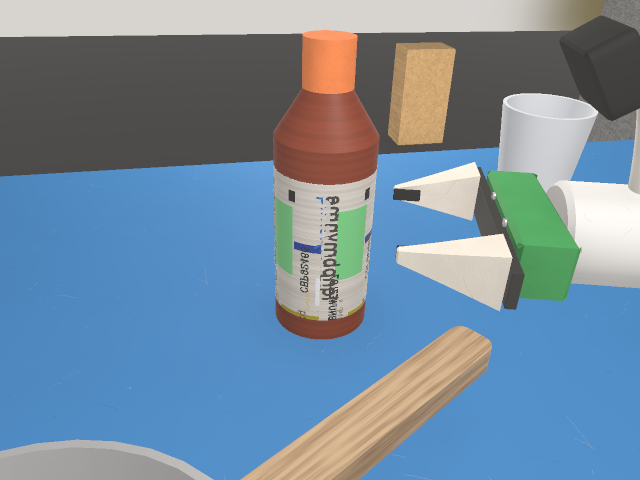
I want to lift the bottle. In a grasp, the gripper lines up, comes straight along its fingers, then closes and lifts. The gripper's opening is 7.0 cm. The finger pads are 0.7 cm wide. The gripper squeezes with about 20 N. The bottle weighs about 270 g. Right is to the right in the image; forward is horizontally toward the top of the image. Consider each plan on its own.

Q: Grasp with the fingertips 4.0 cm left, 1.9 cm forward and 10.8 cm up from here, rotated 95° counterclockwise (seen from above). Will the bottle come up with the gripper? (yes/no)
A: no

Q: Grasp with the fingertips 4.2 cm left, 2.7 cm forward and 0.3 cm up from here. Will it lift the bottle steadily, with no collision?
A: No

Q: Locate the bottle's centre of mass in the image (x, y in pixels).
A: [323, 213]

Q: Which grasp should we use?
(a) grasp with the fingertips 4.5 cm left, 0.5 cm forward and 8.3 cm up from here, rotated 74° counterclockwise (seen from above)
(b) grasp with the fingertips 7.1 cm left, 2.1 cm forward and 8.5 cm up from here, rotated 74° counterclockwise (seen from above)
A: (a)

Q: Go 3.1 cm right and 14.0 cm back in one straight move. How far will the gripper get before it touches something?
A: All the way

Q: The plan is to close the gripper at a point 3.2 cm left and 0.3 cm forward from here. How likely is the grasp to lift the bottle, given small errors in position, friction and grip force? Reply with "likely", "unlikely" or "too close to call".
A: too close to call

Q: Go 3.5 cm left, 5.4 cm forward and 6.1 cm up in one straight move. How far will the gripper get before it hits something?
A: About 4.0 cm

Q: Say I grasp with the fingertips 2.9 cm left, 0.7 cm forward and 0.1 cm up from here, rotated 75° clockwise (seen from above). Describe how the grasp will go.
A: The body of the gripper hits the pan on the way in.
